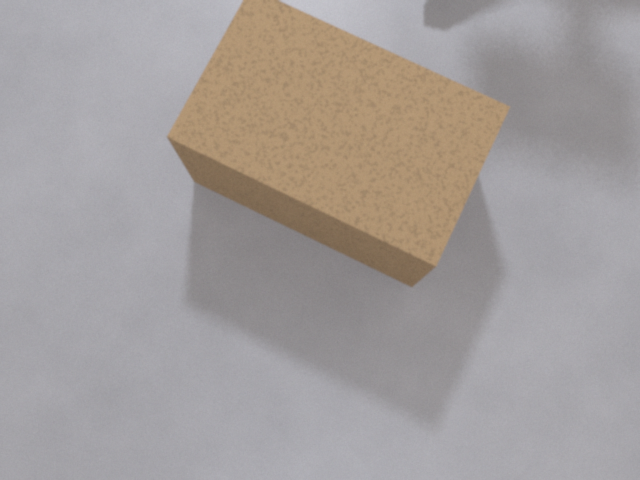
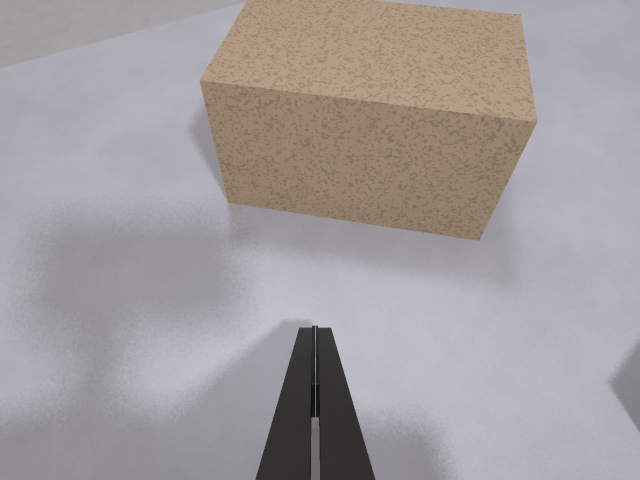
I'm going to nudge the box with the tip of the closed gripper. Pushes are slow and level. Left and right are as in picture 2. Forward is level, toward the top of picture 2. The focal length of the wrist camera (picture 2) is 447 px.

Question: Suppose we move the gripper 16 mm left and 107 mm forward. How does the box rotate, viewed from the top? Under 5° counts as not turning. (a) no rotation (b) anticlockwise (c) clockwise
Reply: c

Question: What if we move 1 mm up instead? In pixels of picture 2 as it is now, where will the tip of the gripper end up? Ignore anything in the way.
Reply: [315, 337]
